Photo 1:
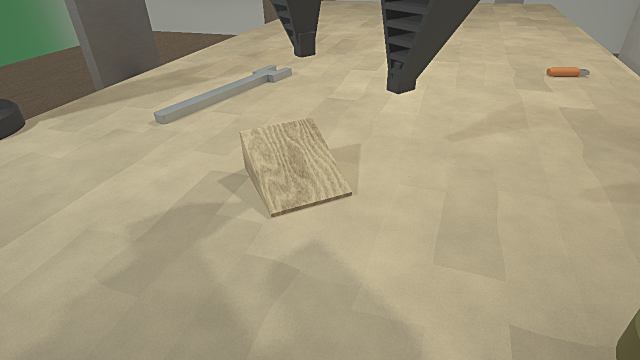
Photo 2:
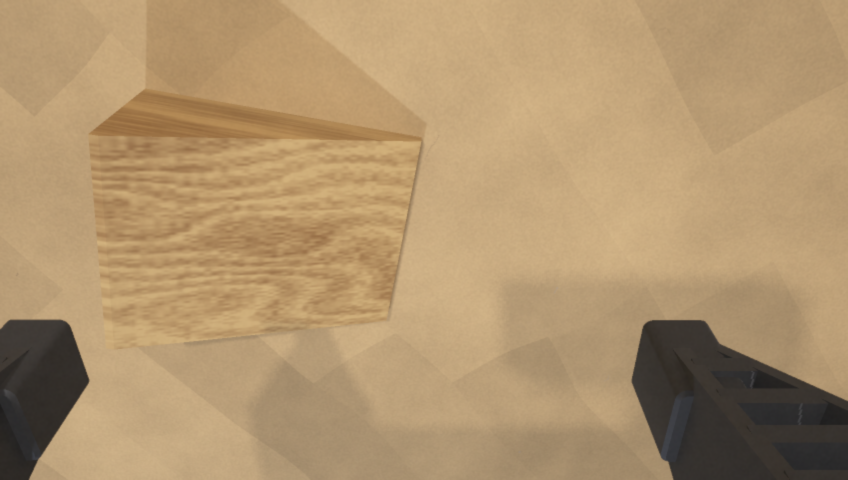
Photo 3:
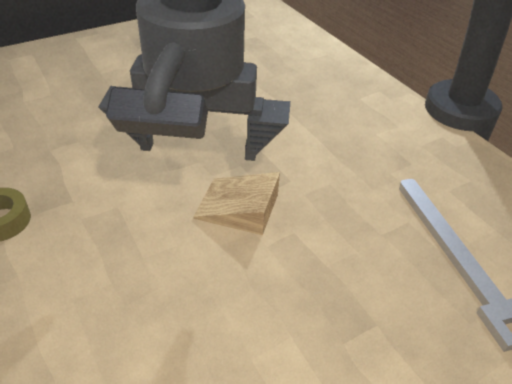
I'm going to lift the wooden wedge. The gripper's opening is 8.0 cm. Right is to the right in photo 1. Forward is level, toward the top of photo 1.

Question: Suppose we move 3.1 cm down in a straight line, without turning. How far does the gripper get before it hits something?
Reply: All the way
